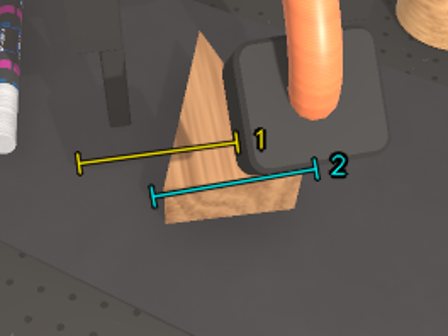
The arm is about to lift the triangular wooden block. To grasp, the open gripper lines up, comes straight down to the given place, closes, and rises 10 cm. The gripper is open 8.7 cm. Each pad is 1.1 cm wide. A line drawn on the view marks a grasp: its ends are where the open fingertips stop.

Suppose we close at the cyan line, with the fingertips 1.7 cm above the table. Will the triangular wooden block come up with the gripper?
Yes.
